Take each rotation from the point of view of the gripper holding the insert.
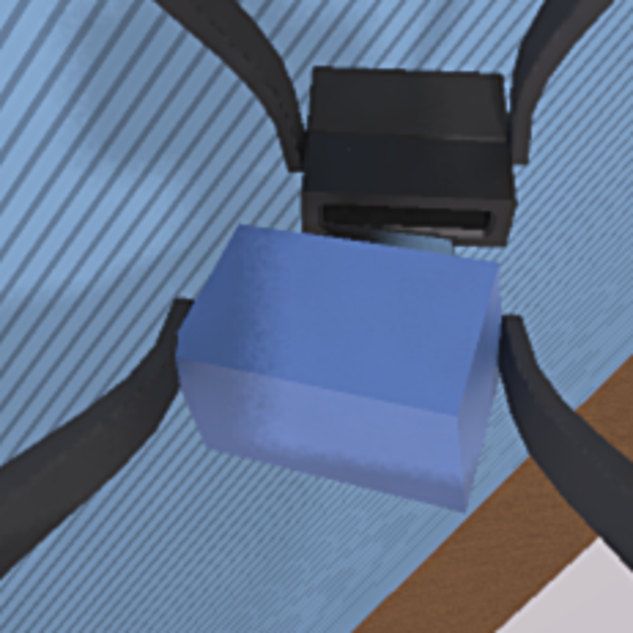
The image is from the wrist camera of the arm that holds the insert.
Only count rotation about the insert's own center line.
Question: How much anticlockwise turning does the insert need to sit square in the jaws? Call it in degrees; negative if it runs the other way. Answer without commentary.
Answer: -10
